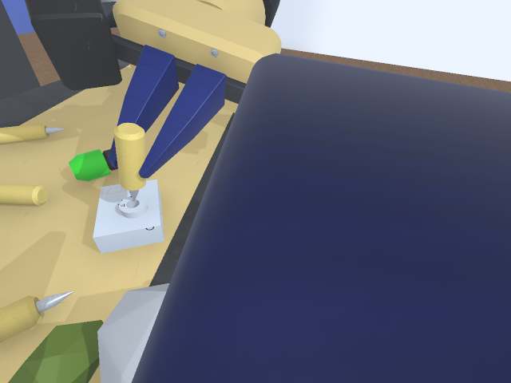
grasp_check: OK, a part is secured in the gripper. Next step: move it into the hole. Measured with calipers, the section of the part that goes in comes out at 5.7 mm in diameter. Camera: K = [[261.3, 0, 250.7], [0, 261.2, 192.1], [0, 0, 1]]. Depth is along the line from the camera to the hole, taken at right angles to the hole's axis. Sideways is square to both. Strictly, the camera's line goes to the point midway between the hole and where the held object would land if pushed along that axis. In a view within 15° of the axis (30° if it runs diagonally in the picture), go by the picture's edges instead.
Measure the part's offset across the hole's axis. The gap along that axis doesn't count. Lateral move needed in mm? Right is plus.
-1.5 mm
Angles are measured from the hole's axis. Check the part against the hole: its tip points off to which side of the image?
Left
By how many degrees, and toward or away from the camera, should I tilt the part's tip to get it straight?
9 degrees, toward the camera.
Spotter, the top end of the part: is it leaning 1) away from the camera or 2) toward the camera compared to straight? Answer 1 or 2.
2
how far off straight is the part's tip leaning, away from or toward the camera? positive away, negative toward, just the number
+9°
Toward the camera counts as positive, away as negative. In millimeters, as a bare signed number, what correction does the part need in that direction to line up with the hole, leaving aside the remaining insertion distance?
2.7
